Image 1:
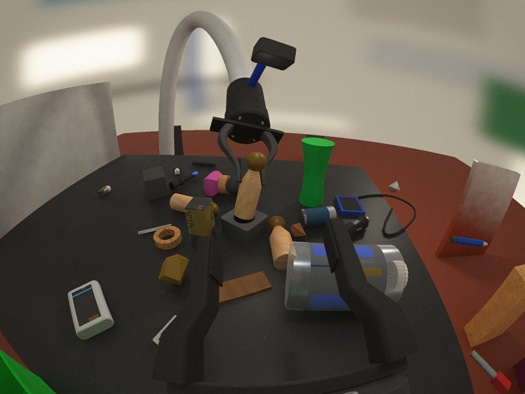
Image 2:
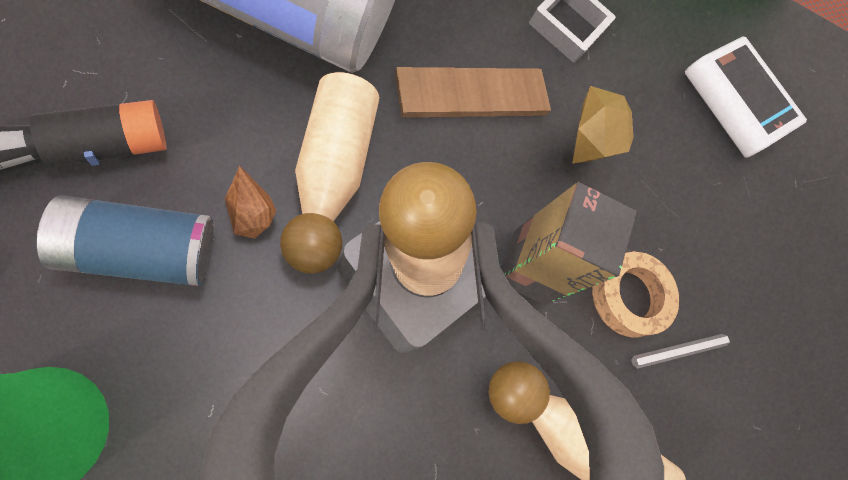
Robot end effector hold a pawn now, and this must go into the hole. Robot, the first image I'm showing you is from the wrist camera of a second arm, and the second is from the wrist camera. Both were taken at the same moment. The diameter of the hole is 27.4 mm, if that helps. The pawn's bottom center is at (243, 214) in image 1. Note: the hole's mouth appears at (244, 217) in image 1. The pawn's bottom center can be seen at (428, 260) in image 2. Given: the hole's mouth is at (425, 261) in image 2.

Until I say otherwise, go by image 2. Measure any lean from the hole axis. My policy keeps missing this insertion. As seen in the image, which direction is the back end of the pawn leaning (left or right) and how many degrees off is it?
Left, 14 degrees
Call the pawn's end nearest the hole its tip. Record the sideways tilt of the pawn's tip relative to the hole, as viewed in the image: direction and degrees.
Right, 14°
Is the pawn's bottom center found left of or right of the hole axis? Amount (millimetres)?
0.2 mm right
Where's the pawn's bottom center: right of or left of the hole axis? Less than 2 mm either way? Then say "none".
none
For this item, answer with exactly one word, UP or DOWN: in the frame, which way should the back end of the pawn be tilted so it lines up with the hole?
UP
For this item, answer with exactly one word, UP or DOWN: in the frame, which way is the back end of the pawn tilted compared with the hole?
DOWN
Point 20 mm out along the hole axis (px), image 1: (243, 203)
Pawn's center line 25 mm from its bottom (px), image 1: (247, 196)
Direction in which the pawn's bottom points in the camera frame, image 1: [-0.23, 0.92, 0.32]
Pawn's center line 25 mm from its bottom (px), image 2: (428, 247)
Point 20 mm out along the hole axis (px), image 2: (439, 247)
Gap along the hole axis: 3.4 mm
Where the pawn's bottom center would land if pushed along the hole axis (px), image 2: (426, 262)
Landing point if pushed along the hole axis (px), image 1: (243, 217)
